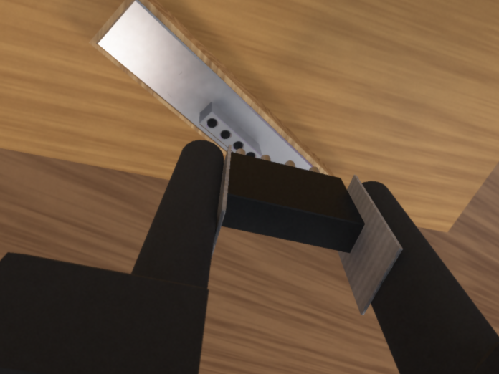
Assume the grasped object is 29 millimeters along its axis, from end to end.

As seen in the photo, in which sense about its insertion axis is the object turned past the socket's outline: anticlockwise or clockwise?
anticlockwise
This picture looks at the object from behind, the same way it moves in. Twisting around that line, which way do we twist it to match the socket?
Clockwise.
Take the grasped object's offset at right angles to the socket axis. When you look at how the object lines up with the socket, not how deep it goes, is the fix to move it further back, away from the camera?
Yes
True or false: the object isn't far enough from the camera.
True
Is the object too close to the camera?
Yes.
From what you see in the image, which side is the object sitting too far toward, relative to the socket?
The right
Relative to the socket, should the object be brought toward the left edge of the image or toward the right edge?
It should be brought toward the left edge.
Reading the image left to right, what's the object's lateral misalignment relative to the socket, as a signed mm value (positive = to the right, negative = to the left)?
+14.5 mm
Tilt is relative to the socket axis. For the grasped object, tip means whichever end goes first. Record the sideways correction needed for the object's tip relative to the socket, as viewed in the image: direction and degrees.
Left, 5°
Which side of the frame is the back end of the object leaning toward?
Left
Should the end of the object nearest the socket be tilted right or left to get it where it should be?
left
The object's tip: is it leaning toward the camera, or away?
away
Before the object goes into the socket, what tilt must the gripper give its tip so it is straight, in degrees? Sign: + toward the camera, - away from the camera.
+4°
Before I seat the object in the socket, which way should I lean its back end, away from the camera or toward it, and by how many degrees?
Away from the camera, by 4 degrees.
